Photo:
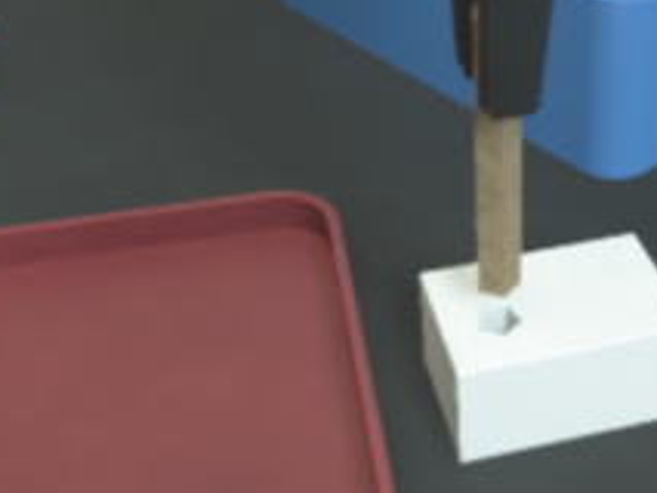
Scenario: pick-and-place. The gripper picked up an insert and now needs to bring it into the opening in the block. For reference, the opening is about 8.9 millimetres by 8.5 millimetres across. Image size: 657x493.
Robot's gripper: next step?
It's lined up and straight, so slide it straight in.
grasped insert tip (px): (497, 284)
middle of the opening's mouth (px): (497, 320)
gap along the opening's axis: 9 mm
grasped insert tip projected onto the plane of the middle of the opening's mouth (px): (497, 321)
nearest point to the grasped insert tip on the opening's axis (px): (497, 283)
